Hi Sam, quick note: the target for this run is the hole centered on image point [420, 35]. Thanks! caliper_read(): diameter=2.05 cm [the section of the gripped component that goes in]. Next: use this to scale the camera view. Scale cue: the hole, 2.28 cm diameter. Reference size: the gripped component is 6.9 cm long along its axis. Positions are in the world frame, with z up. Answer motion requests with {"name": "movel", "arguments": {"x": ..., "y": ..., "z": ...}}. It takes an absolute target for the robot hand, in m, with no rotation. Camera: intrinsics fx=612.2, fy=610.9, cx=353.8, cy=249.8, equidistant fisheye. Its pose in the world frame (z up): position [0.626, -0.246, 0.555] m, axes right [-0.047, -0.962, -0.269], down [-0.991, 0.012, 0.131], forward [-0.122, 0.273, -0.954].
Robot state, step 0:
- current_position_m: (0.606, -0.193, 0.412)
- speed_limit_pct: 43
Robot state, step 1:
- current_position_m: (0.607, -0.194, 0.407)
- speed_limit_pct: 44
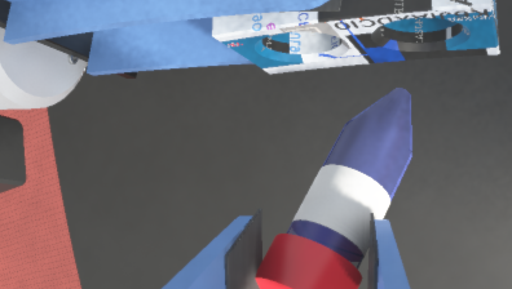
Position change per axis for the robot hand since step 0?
(0.001, -0.001, -0.005)
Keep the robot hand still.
{"name": "movel", "arguments": {"x": 0.607, "y": -0.194, "z": 0.407}}
